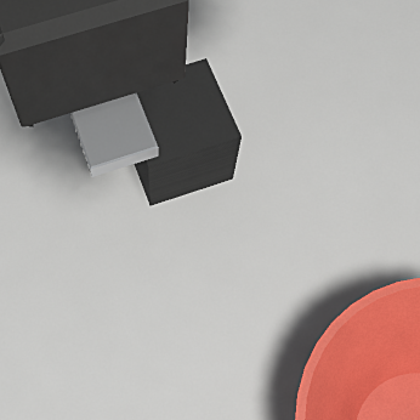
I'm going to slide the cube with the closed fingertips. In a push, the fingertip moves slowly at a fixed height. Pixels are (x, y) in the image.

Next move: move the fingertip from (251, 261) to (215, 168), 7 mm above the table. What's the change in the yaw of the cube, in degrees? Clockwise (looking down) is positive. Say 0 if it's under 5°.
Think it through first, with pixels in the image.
In the image, it goes mostly up.
The center of mass is at (177, 134). Projected to the push's height, it's at (176, 148).
The push's line passes right of the center of mass.
Pushing up, right of the center of mass, turns it counterclockwise.
Answer: -16
